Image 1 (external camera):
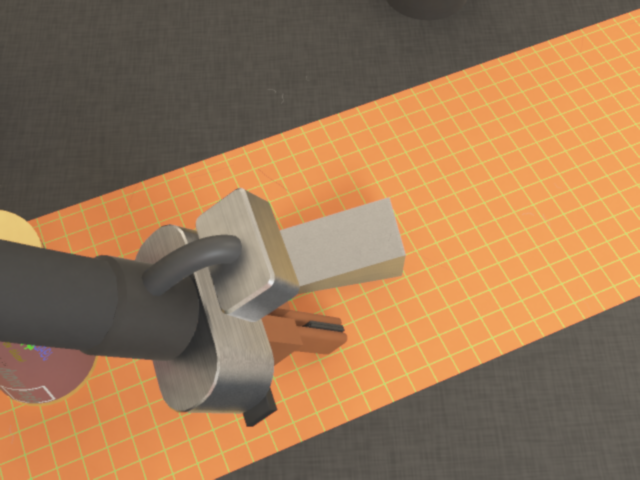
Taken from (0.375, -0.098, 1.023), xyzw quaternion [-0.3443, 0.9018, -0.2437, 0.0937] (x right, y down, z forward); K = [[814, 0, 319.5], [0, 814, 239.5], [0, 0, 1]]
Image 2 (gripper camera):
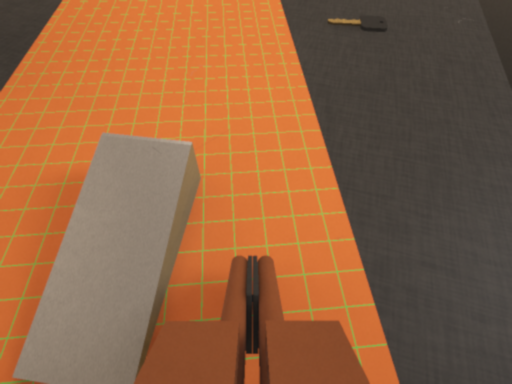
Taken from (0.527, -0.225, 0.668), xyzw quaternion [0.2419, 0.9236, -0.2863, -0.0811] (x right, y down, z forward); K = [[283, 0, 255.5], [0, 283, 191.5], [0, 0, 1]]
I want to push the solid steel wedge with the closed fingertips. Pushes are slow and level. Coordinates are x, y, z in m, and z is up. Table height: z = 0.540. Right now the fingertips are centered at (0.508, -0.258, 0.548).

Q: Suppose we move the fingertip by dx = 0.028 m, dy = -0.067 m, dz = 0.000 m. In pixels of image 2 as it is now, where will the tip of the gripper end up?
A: (140, 191)

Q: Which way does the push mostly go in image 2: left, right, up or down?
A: left

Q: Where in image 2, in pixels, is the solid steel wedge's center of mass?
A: (131, 222)

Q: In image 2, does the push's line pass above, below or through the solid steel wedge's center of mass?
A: Above it

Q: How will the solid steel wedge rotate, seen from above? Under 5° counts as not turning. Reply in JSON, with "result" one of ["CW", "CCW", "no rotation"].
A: {"result": "CCW"}
